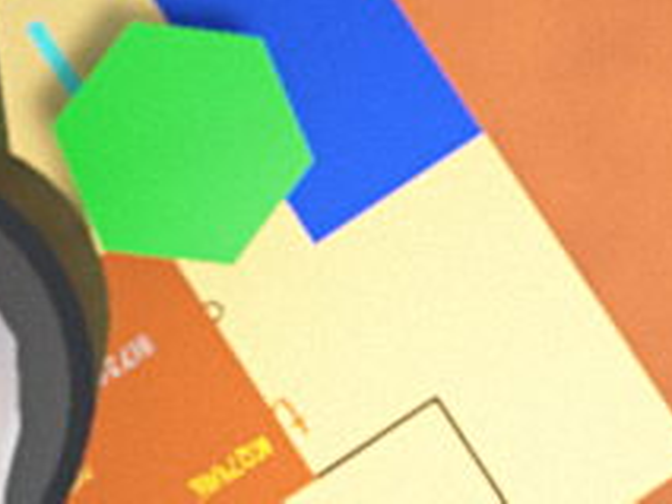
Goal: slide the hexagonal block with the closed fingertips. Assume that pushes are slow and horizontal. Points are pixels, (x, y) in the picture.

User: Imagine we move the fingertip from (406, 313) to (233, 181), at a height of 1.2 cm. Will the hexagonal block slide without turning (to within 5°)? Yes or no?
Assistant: Yes
